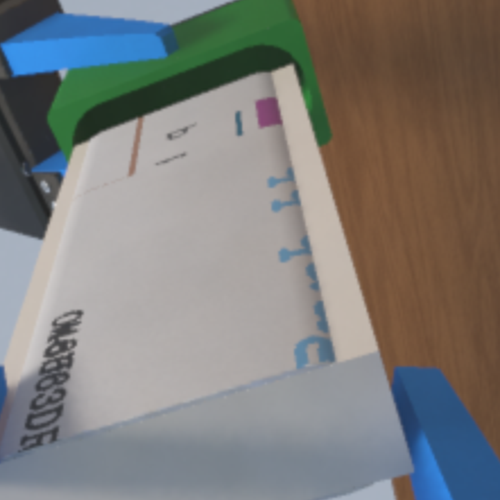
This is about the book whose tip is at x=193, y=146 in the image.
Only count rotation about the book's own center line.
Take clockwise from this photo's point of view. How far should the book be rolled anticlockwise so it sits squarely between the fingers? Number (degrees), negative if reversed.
-21
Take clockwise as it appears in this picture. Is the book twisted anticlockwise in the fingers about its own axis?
yes
